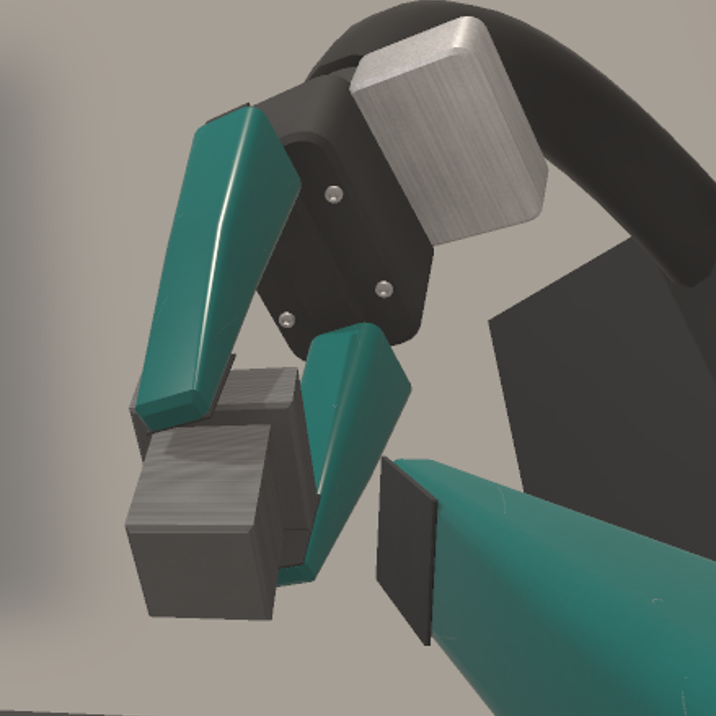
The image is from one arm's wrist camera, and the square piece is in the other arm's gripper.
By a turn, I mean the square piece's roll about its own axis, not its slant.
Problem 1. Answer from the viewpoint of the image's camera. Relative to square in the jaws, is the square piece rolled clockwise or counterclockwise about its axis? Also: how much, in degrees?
Clockwise, 19°
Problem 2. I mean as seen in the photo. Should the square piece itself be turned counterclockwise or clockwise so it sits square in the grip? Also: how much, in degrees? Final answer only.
Counterclockwise, 19°
